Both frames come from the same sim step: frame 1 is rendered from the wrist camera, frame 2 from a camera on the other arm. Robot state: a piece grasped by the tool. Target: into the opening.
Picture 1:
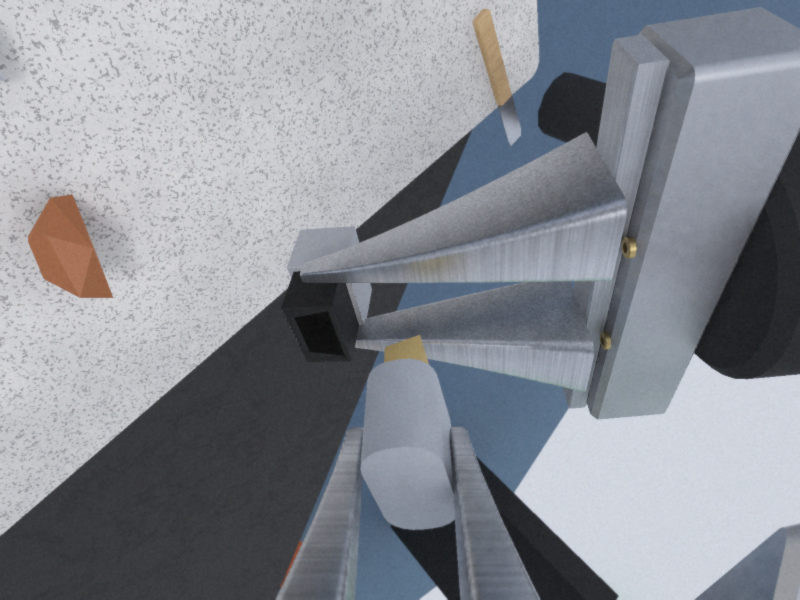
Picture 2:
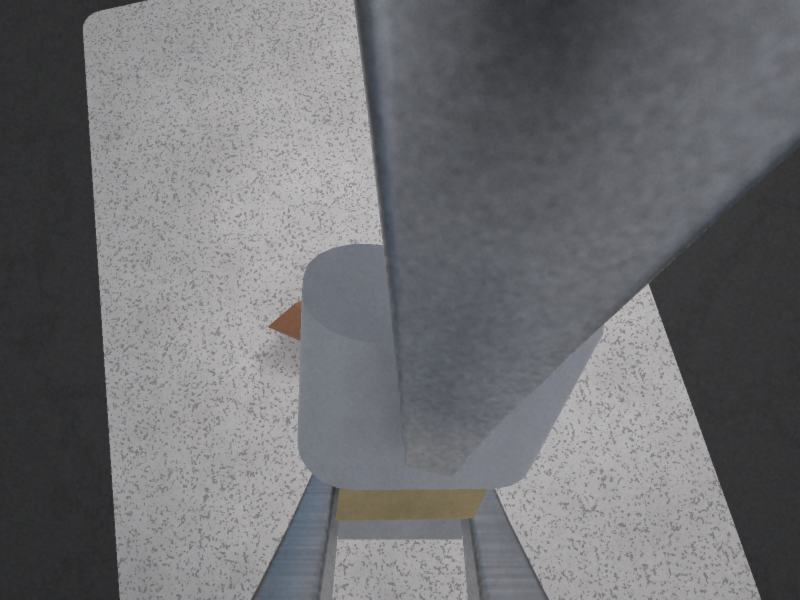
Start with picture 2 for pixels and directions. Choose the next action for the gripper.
Swing the piece's back end 8° left and 6° away from the camera, pivoting on its tip. Roll it 6° clockwise, as seen from its back end. Shift the piece 25.4 mm away from the camera. Then guide it straight in.
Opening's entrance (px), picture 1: (318, 337)
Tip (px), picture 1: (410, 363)
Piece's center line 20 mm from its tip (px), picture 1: (411, 431)
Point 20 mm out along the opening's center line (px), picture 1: (301, 402)
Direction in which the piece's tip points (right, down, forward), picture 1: [0.01, -0.61, 0.79]
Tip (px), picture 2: (402, 489)
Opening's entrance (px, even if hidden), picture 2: (399, 406)
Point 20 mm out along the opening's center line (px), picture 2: (399, 319)
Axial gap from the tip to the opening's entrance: 9.2 mm
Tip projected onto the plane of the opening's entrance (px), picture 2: (401, 530)
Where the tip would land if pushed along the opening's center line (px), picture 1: (413, 333)
